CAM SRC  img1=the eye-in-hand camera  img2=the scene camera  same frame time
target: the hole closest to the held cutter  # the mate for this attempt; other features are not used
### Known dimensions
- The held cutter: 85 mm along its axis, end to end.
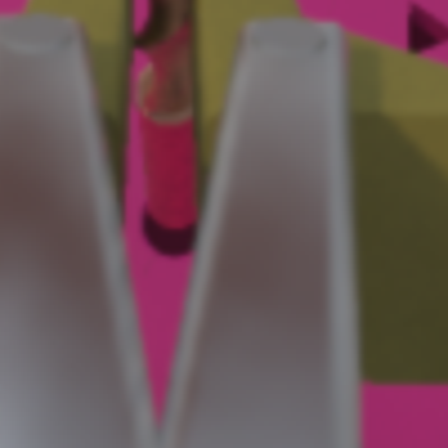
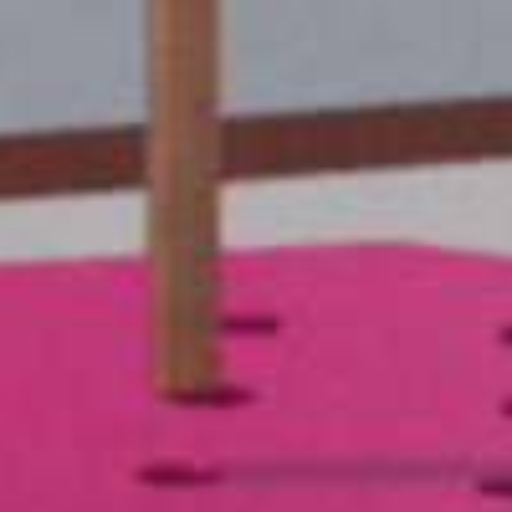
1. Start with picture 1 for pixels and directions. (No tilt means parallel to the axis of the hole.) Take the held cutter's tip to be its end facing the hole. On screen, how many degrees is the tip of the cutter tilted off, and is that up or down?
4.5°, down

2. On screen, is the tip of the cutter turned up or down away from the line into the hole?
down

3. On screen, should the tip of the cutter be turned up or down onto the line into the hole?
up

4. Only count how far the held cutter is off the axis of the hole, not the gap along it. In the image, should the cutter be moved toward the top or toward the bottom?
Bottom
